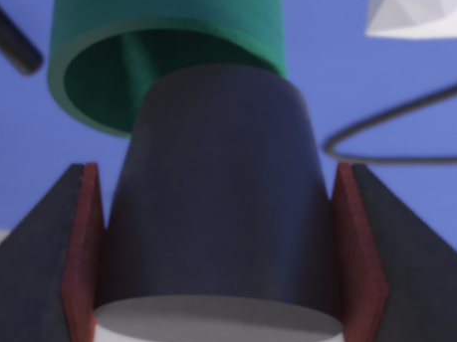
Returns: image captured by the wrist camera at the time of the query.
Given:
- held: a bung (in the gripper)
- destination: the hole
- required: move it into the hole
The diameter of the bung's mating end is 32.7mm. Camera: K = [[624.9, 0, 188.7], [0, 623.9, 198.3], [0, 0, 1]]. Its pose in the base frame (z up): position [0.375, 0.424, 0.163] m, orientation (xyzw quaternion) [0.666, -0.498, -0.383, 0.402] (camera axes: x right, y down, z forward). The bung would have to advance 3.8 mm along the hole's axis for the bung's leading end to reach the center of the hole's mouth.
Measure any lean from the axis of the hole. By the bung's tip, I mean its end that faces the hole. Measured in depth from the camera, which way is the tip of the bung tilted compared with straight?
Away from the camera

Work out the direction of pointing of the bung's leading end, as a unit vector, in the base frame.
[-0.02, 0.05, -1.00]

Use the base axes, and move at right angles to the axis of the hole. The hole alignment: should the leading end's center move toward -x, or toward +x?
-x

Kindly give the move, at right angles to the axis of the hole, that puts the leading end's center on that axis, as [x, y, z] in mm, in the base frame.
[-1.7, 8.9, 1.0]

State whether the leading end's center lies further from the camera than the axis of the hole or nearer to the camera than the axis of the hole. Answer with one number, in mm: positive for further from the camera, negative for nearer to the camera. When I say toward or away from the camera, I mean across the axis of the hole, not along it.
0.3

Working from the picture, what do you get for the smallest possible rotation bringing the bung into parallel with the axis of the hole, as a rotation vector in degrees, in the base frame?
[4, -1, 0]
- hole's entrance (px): [167, 91]
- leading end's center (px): [224, 112]
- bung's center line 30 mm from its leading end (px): [216, 293]
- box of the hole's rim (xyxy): [63, 28, 270, 137]
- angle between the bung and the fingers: 26°
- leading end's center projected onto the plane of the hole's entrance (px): [223, 92]
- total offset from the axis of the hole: 9.2 mm
